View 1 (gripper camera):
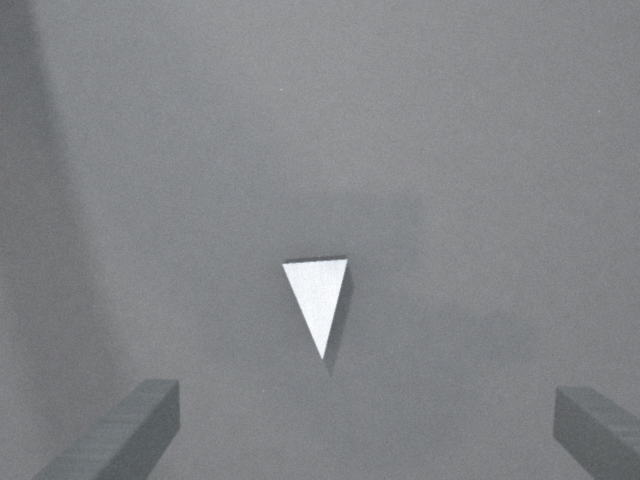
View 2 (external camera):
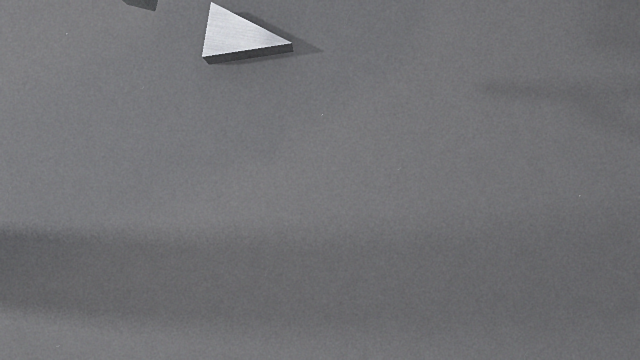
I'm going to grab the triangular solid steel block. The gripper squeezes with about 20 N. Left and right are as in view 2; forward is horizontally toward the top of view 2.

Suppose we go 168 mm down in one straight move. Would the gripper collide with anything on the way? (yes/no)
no
